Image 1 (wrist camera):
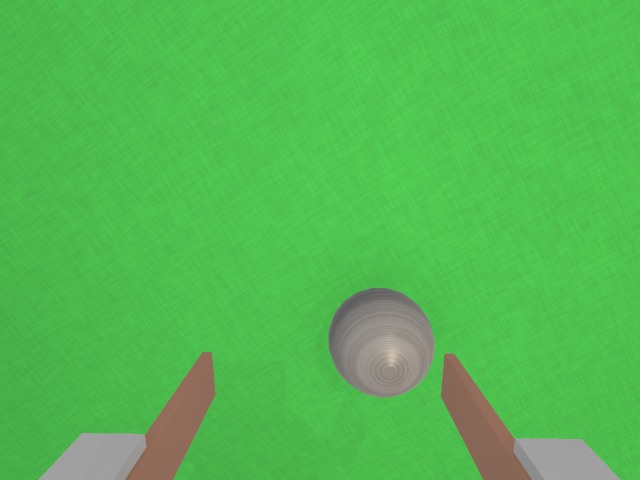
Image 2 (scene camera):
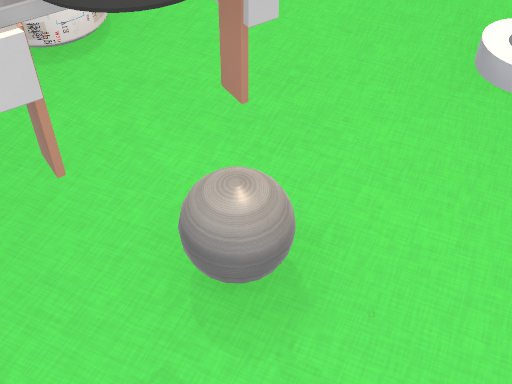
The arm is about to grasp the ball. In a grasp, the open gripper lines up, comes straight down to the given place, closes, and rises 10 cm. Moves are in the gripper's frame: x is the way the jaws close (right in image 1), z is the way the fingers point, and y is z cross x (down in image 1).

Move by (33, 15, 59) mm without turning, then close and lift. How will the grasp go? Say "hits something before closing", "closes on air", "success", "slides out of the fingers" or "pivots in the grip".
success

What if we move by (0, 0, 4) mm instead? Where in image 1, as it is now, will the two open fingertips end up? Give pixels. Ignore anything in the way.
(220, 365) and (438, 366)

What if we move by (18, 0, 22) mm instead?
(279, 339) and (468, 340)

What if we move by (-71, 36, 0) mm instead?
(28, 459) and (233, 462)
